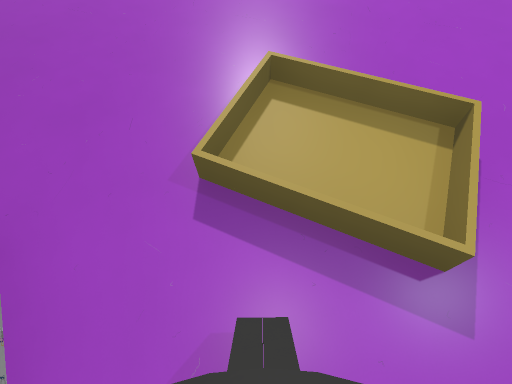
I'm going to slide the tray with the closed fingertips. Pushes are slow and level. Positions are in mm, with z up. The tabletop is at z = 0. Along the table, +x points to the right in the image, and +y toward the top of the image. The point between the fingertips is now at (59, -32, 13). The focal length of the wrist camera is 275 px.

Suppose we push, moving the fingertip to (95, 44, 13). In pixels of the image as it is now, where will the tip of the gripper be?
(323, 181)

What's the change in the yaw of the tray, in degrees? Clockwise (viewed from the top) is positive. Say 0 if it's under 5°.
0
